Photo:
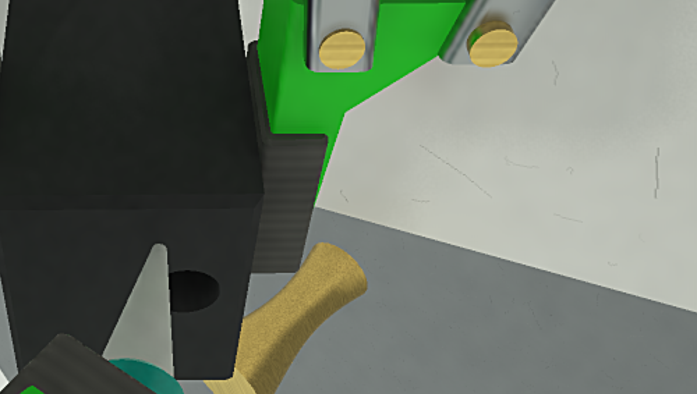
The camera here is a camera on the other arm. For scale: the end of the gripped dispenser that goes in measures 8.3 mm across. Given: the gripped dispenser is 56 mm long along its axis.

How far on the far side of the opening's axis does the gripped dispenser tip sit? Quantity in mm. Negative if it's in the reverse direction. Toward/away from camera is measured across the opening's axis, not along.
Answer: -11.7
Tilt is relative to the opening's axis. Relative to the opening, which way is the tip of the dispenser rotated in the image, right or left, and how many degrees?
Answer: Right, 9 degrees
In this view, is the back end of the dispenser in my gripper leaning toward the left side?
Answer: Yes
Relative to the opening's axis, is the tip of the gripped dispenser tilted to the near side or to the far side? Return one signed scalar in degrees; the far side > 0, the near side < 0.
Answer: 6
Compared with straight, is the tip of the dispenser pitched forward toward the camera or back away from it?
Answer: The tip is pitched back away from the camera.
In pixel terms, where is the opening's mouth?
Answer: (185, 292)
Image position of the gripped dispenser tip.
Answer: (159, 249)
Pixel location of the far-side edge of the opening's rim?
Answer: (185, 312)
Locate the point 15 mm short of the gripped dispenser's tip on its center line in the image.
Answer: (140, 349)
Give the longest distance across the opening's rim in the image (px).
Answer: 70 px
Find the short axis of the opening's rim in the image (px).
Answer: 42 px
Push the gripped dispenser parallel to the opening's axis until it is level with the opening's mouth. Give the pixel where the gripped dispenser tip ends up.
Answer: (159, 233)
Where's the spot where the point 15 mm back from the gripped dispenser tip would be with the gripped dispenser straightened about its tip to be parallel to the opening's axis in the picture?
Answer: (163, 358)
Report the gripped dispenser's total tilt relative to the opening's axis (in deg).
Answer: 11°
